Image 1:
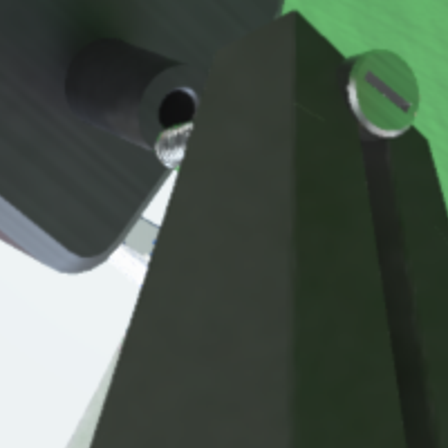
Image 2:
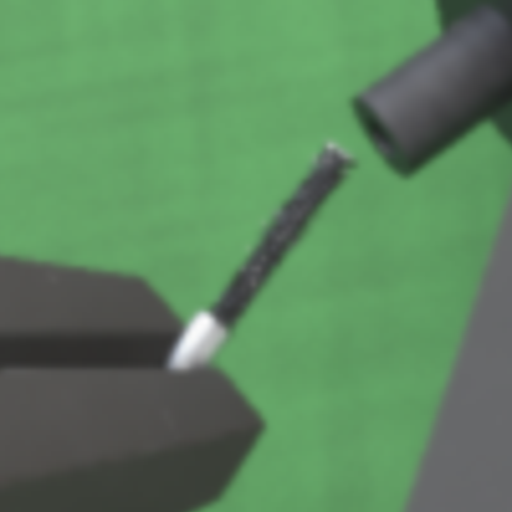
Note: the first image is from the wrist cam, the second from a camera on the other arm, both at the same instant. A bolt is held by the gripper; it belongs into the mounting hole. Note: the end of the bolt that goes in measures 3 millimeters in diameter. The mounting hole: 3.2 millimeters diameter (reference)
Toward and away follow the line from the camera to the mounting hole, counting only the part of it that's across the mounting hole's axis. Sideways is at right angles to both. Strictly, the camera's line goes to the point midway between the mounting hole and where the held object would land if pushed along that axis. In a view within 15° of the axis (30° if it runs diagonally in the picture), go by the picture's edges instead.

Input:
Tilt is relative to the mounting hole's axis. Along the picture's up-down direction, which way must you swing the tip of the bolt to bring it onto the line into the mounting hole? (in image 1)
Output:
Upward
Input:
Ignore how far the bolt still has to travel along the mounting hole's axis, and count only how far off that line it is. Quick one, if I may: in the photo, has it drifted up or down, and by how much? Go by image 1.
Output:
Down, 3 mm
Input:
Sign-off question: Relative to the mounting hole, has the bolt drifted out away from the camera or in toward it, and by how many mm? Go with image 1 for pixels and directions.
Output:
In toward the camera, 2 mm
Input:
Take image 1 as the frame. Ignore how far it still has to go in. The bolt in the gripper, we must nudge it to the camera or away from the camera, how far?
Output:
Away from the camera, 2 mm.
